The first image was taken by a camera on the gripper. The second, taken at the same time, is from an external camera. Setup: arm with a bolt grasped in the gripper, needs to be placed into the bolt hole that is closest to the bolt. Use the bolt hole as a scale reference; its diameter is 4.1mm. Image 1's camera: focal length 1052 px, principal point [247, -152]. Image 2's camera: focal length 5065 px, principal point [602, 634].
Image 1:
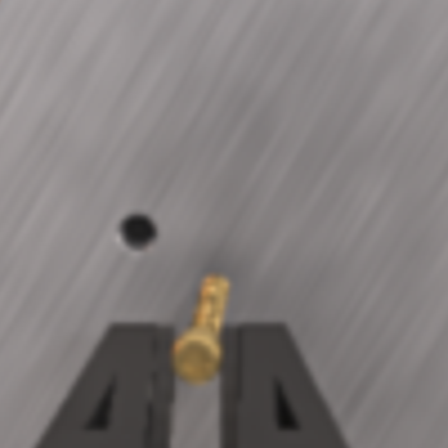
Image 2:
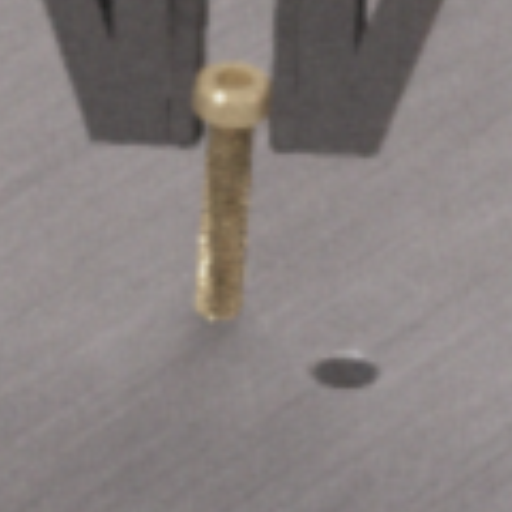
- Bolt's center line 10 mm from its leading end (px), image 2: [227, 172]
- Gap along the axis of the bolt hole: 0.3 mm
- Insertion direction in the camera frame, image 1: [0.03, -0.06, 1.00]
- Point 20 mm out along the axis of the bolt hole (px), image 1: [107, 326]
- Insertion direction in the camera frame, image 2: [-0.06, 0.83, 0.55]
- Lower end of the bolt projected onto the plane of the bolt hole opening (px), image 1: [215, 286]
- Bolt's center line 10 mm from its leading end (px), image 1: [204, 329]
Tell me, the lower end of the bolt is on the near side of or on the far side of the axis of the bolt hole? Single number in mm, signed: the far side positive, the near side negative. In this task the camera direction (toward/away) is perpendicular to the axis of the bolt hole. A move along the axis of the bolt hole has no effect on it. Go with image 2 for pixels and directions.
6.8
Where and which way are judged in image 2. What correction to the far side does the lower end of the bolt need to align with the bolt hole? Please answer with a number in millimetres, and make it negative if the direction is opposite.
-6.8
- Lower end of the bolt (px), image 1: [215, 287]
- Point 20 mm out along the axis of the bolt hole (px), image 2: [354, 80]
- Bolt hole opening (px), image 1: [137, 233]
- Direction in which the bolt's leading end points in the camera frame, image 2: [-0.10, 0.79, 0.60]
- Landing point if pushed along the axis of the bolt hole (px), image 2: [218, 311]
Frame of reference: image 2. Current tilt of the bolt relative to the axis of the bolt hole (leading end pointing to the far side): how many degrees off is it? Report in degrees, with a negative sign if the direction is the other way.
4
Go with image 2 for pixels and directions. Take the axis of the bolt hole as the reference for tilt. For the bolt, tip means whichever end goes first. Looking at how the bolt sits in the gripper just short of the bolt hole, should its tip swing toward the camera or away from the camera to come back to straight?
Its tip should swing 4° toward the camera.
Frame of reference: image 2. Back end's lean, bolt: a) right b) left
a
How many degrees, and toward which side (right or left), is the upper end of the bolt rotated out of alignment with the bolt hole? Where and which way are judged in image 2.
3° to the right
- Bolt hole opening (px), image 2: [345, 370]
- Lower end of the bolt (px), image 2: [218, 307]
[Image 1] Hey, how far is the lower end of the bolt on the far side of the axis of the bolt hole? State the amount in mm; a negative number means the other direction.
3.9
